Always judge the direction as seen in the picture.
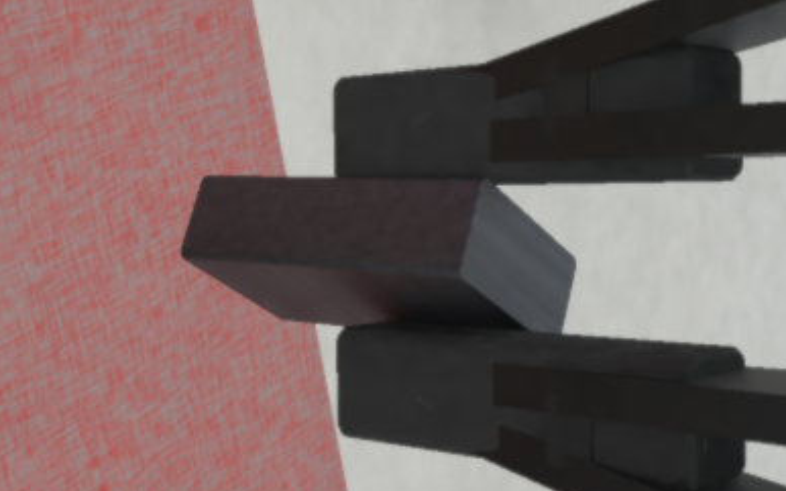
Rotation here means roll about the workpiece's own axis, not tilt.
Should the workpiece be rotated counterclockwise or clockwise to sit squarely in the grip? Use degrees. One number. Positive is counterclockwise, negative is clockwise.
24
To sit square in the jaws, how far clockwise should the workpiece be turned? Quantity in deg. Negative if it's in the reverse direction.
-24
